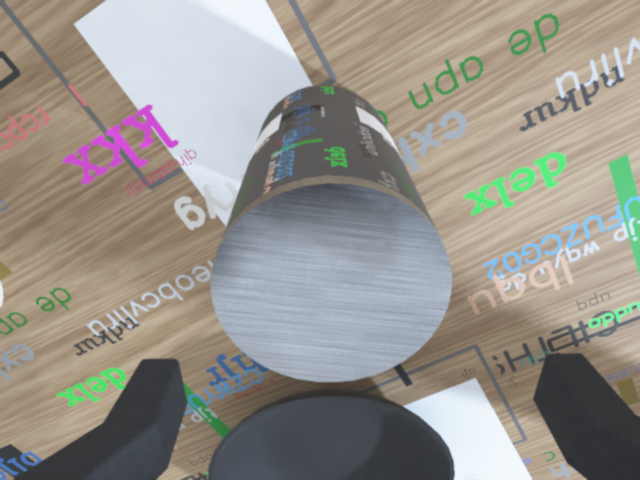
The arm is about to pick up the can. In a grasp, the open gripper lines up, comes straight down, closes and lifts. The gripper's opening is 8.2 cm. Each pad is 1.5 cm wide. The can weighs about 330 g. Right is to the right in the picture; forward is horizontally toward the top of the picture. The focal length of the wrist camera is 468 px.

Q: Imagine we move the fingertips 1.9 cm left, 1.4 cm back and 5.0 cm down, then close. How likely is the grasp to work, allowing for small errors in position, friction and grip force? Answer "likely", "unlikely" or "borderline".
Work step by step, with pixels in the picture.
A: Open fingertips: [169, 301] and [412, 298]
Their height above the table: 9.9 cm
Way in: a finger hits the can at [431, 325].
Answer: unlikely

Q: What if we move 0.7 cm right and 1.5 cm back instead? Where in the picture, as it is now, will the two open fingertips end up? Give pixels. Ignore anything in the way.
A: [220, 427] and [552, 423]

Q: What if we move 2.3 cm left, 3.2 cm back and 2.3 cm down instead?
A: [139, 403] and [407, 400]
